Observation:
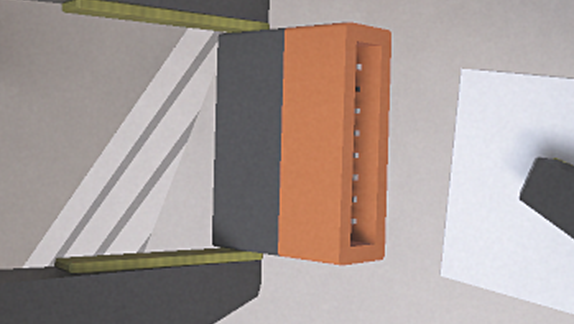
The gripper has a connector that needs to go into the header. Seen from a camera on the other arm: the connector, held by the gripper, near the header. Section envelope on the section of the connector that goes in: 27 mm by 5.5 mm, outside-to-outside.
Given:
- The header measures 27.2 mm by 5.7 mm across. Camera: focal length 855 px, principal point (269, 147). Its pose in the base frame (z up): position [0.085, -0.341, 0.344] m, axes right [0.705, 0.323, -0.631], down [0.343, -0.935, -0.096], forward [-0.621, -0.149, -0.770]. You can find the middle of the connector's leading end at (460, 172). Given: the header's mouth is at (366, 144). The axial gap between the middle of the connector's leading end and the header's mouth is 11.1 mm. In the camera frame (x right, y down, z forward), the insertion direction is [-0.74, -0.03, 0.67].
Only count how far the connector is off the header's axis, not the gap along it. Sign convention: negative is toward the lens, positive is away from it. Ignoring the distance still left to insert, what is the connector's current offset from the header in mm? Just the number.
5.7
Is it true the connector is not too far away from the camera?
No
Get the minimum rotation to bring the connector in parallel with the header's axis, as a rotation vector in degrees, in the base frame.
[0, 0, 7]
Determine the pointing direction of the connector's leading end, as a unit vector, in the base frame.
[-0.98, -0.20, -0.05]
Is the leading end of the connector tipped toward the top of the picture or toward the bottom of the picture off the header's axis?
Up
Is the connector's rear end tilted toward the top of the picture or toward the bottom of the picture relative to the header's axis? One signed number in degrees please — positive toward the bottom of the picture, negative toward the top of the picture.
6.8
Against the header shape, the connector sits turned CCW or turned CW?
CCW
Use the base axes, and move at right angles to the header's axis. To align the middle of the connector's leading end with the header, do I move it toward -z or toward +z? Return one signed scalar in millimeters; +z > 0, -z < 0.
5.9
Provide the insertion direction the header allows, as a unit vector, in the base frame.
[-0.95, -0.31, -0.05]
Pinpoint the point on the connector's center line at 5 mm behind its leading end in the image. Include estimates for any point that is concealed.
(494, 178)
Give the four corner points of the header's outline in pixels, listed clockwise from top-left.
(356, 41), (381, 45), (375, 243), (350, 246)
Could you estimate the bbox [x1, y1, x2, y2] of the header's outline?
[350, 41, 381, 246]
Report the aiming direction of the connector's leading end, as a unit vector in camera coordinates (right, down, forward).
[-0.72, -0.14, 0.68]
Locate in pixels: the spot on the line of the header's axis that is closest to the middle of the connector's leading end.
(438, 146)
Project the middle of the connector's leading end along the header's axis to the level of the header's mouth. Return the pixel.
(389, 168)
